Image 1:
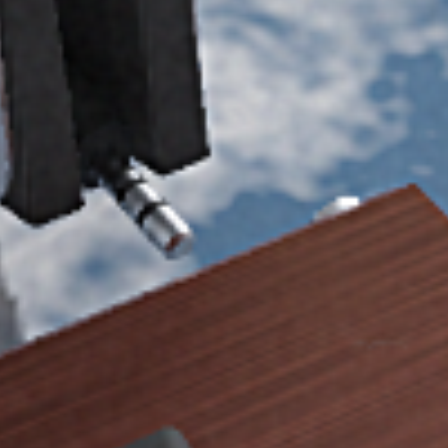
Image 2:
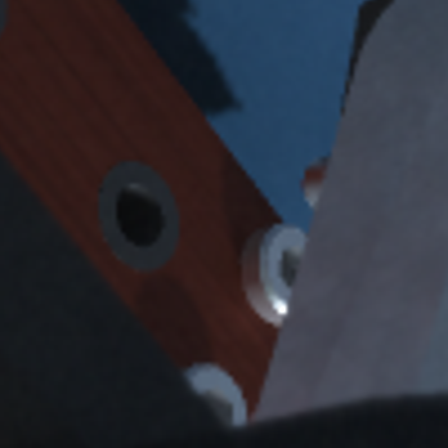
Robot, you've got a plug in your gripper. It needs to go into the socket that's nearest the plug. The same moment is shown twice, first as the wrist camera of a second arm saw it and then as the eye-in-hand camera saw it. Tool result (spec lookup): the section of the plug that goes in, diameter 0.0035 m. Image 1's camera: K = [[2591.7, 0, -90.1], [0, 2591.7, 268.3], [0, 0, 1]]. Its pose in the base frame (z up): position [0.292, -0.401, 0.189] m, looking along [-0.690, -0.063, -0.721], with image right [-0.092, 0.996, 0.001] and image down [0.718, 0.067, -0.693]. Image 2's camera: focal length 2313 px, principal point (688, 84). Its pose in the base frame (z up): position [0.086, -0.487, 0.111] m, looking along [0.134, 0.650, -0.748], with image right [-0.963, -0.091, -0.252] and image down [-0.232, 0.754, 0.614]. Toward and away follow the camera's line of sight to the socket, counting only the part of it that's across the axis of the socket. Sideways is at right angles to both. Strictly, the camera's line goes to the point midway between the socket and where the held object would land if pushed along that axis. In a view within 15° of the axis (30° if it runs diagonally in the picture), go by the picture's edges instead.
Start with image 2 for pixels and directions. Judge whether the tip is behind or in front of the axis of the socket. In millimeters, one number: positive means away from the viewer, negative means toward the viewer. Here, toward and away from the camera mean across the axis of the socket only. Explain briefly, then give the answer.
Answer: Image 2: tip at (316, 190), socket at (139, 216)
Image 1: tip at (182, 248), socket at (236, 332)
Let g be the gap along the axis, d the offset away from image 2's camera, and s the offset downward in image 2
s ≈ 1.4 mm
In image 2 it looks 10.2 mm out along the axis: 0.74 g + 0.67 d = 10.2
In image 1 it looks 9.0 mm out along the axis: 0.85 g - 0.52 d + 0.01 s = 9.0
Solving: g = 11.9 mm, d = 2.1 mm
Final answer: 2.1
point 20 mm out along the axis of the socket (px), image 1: (115, 194)
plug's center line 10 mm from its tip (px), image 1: (123, 182)
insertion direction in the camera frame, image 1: [0.49, 0.63, -0.61]
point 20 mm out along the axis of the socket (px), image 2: (398, 142)
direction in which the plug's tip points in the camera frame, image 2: [-0.84, 0.24, 0.48]
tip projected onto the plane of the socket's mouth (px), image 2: (167, 231)
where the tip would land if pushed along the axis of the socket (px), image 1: (256, 331)
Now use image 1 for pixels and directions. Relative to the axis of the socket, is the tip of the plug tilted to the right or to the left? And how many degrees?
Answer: 1 deg right
